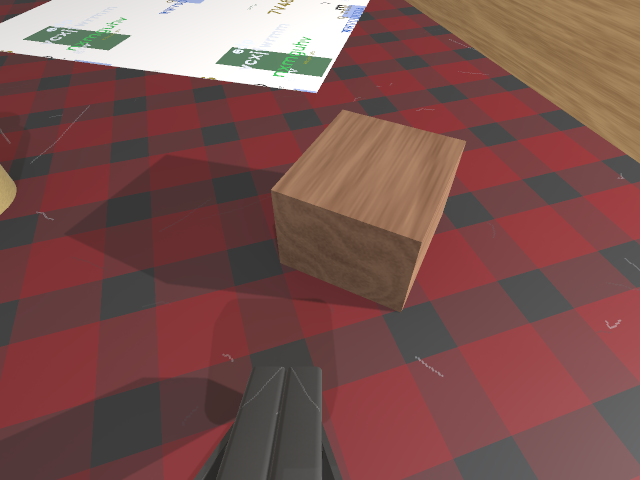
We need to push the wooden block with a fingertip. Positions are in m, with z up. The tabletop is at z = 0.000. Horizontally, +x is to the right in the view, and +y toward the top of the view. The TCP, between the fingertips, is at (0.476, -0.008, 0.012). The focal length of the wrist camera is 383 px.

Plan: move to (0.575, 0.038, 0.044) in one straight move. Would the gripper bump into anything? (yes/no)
no

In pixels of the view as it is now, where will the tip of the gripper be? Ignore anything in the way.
(615, 193)

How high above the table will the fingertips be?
0.044 m

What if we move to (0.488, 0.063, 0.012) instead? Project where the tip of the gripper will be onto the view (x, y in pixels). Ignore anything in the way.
(326, 211)
